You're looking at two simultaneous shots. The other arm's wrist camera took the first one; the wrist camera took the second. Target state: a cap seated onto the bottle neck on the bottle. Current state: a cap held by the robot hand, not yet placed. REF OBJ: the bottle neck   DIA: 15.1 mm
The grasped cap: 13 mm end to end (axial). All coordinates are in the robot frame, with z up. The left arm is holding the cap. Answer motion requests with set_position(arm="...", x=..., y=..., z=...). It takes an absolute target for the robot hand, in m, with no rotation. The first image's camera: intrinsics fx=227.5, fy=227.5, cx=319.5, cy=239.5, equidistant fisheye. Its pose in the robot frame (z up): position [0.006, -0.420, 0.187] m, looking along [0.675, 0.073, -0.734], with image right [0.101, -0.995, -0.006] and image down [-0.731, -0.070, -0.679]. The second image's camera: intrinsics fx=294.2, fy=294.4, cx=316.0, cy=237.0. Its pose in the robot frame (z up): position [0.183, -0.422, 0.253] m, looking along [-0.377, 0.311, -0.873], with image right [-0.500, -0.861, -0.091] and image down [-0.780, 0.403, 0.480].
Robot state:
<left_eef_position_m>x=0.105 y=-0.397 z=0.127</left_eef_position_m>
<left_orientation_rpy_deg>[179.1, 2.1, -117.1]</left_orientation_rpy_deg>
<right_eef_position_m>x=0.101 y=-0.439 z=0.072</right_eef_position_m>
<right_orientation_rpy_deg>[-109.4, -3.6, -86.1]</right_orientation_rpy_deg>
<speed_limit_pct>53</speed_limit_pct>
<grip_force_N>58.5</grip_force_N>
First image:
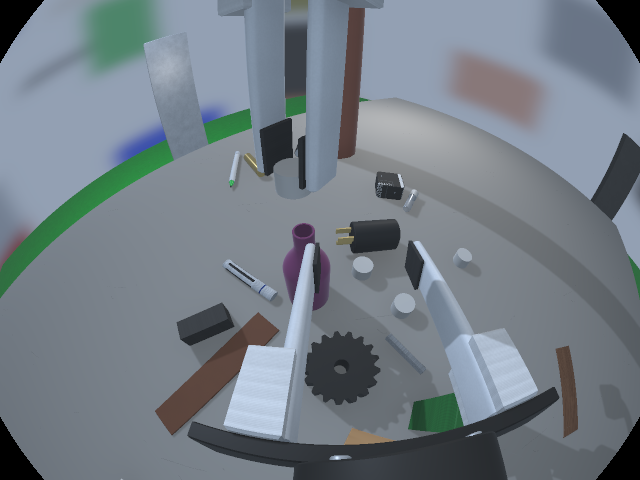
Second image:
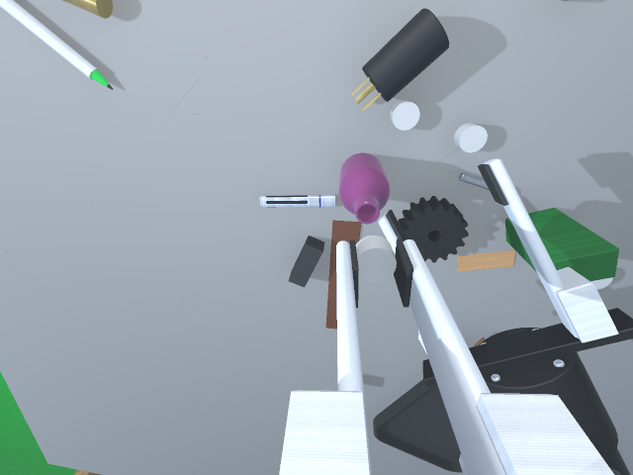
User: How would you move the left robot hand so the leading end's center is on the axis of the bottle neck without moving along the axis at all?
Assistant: set_position(arm="left", x=0.110, y=-0.399, z=0.127)
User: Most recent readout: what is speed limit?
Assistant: 53%
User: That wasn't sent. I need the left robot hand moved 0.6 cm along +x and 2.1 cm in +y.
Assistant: set_position(arm="left", x=0.111, y=-0.376, z=0.127)
